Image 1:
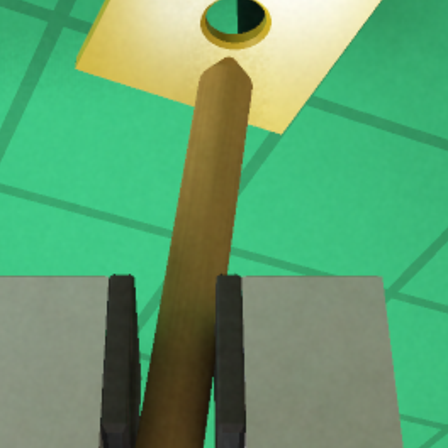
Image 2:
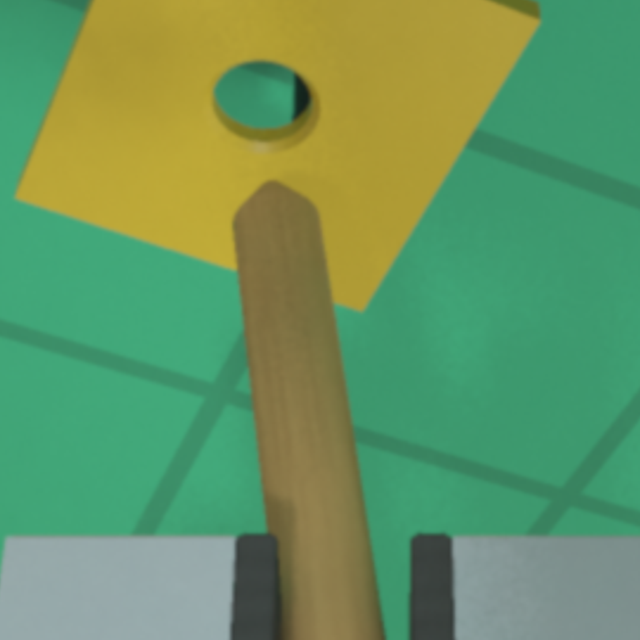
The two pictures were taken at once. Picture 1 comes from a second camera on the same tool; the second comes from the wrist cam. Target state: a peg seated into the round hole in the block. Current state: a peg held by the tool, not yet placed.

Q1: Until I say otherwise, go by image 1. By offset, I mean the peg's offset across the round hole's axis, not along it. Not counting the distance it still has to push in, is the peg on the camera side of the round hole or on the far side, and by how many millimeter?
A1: On the camera side, 1.0 mm.
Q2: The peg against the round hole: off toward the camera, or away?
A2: toward the camera
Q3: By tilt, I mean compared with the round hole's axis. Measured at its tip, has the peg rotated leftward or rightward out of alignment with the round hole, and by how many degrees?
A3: Rightward, 7°
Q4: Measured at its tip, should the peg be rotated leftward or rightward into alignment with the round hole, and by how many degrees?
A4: Leftward, 7°
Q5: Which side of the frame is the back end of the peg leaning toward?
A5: Left
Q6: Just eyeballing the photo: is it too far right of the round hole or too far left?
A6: It's too far left.
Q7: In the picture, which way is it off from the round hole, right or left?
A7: left
